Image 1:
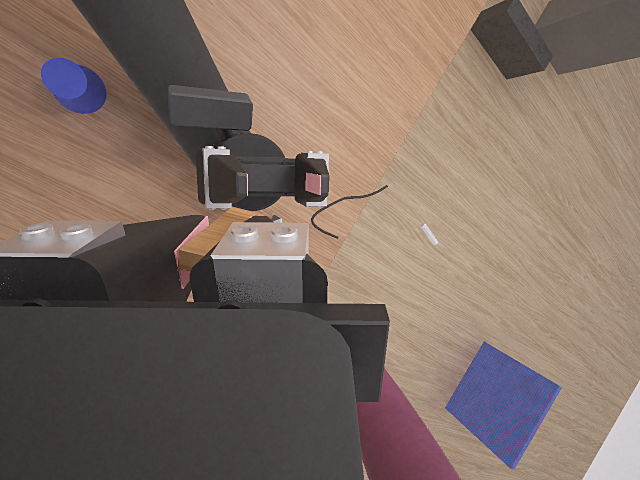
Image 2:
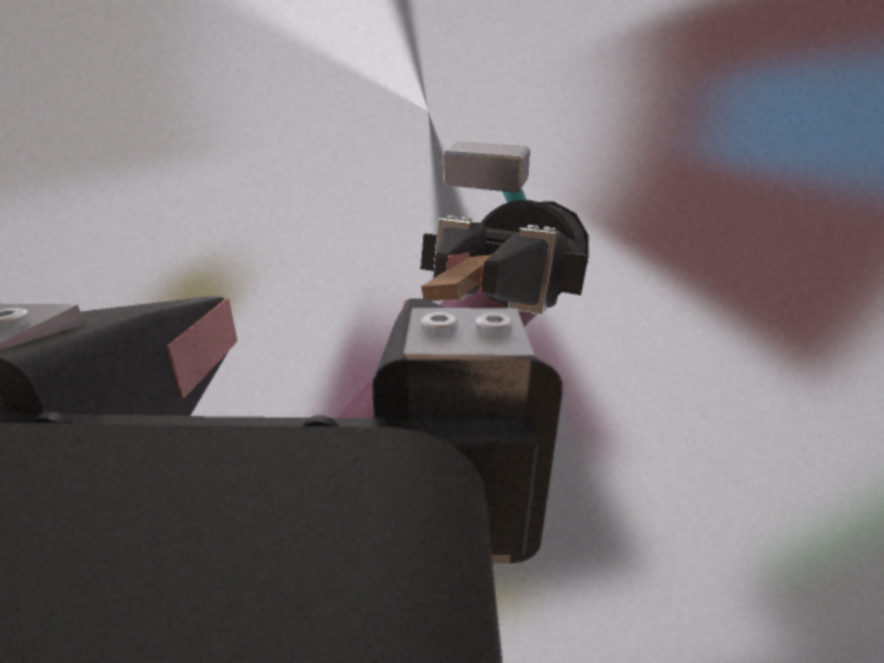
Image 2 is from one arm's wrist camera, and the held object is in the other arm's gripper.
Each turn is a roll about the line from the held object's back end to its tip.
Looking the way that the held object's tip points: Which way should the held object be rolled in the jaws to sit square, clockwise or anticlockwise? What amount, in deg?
Anticlockwise, 14°
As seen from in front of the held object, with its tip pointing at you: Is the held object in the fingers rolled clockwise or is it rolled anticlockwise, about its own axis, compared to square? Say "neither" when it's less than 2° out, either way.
Anticlockwise
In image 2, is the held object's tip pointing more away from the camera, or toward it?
Toward
